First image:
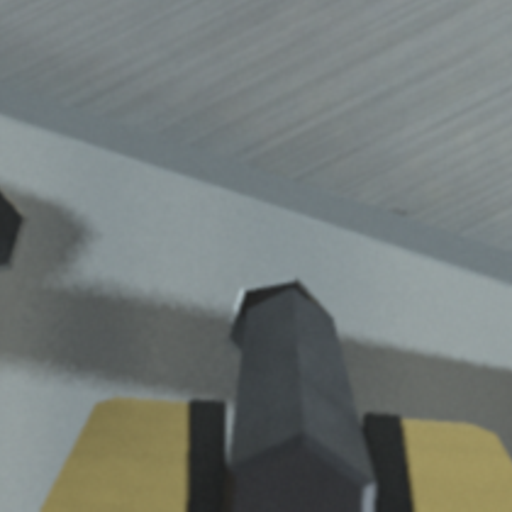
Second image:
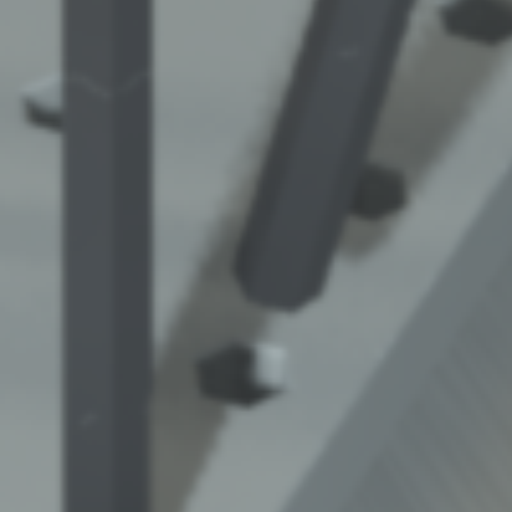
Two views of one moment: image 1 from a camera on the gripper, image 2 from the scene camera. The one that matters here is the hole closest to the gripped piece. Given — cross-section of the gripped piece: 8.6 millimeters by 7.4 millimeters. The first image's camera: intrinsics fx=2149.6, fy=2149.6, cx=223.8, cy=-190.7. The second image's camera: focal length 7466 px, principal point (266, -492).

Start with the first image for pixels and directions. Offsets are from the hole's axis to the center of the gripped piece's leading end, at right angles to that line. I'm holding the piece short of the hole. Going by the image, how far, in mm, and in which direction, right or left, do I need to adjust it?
0.8 mm, left

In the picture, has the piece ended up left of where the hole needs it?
No

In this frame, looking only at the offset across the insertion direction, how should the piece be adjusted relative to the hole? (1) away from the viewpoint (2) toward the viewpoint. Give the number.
1

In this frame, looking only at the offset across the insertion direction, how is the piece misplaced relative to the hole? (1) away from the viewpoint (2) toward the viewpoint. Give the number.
2

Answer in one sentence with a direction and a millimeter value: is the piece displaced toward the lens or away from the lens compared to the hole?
It is displaced 3.0 mm toward the lens.

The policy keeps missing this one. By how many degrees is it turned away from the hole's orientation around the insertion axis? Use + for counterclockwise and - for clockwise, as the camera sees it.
14°

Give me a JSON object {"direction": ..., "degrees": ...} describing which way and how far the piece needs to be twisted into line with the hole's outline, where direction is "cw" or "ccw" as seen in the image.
{"direction": "cw", "degrees": 14}

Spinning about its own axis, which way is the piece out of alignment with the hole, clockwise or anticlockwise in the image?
It's out anticlockwise.

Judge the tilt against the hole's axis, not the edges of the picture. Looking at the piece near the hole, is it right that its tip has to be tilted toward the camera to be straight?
Yes

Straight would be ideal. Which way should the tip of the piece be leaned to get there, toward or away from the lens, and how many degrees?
Toward the lens, 13°

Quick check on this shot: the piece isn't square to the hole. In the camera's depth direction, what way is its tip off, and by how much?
Away from the camera, 13°
